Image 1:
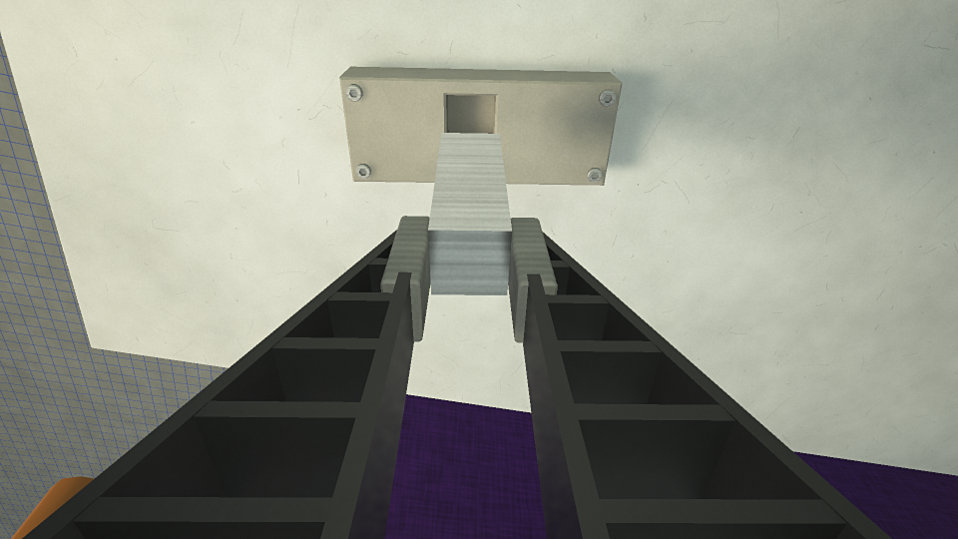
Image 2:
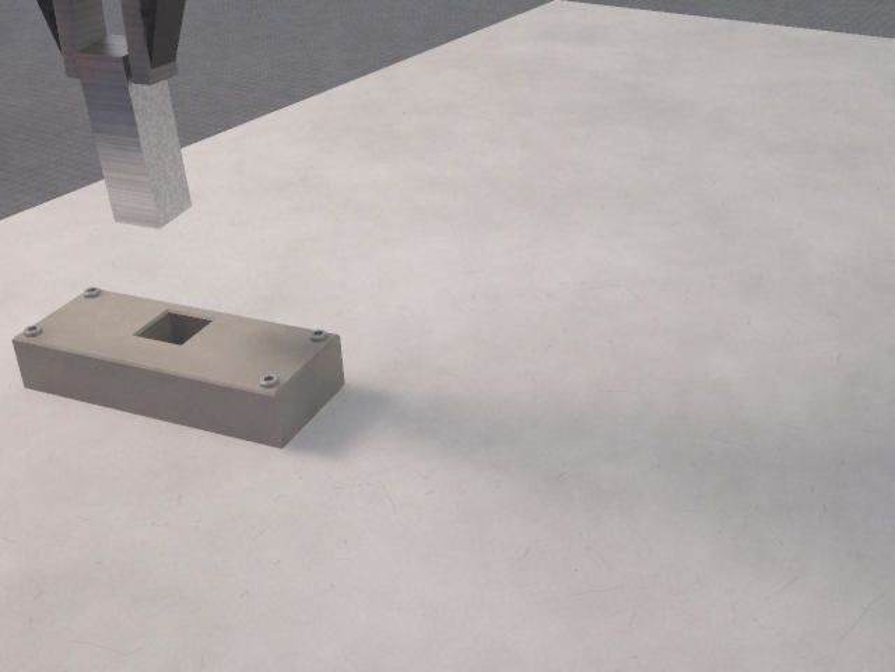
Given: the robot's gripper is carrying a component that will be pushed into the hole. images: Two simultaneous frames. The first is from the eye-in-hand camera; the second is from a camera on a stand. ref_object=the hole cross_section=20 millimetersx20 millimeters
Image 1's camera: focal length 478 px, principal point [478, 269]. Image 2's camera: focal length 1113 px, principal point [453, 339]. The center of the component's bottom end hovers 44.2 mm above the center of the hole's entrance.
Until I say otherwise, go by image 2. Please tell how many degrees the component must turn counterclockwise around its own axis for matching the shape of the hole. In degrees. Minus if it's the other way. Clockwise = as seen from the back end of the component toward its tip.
0
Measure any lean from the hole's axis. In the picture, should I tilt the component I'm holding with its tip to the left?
Yes
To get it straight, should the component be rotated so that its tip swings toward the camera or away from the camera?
Toward the camera
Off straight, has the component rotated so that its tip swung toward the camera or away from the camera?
Away from the camera
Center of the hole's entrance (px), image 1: [470, 121]
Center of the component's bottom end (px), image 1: [470, 160]
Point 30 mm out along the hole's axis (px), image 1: [470, 145]
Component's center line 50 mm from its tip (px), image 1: [469, 243]
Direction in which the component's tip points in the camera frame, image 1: [-0.01, -0.60, 0.80]
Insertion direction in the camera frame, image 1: [-0.01, -0.55, 0.83]
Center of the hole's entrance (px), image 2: [174, 326]
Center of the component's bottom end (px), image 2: [153, 213]
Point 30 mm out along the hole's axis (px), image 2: [160, 251]
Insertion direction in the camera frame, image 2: [0.04, 0.87, 0.49]
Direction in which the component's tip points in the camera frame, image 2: [0.06, 0.84, 0.53]
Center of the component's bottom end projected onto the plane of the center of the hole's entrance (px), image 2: [174, 326]
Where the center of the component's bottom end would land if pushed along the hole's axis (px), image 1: [470, 121]
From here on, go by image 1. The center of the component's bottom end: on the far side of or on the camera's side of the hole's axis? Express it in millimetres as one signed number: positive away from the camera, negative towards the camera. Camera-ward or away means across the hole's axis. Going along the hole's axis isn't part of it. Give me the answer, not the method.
0.1
